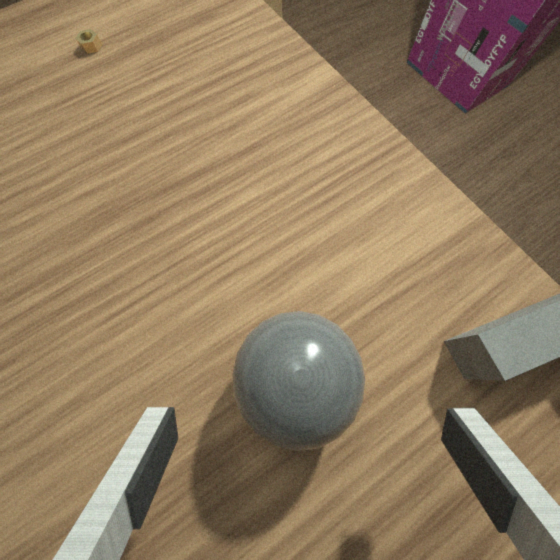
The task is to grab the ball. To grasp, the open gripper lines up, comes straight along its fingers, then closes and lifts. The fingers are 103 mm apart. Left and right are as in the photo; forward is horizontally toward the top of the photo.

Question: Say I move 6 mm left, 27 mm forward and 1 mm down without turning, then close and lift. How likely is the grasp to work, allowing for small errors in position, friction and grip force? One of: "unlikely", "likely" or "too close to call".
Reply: too close to call

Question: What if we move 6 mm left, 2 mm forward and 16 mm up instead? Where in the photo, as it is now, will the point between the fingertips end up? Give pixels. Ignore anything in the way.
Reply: (295, 423)
